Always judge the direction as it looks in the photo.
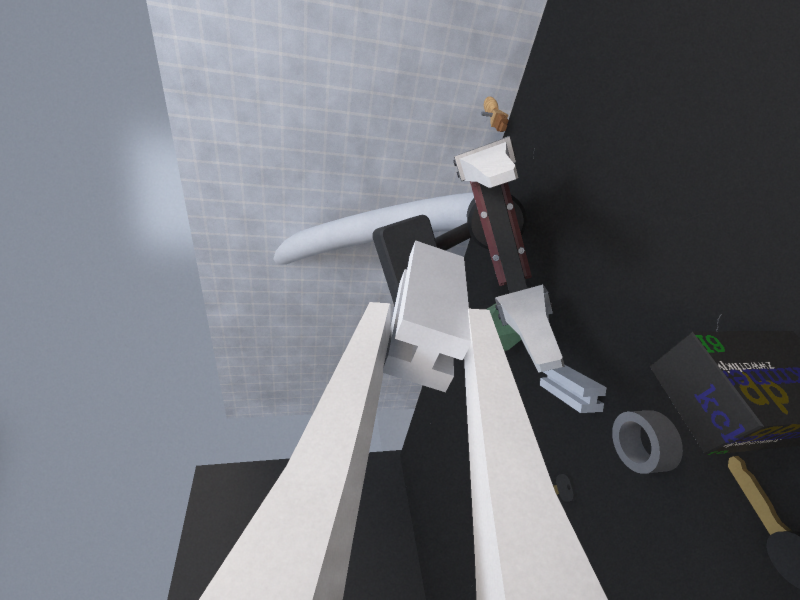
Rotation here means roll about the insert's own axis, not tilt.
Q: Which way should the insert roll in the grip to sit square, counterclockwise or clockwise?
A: counterclockwise
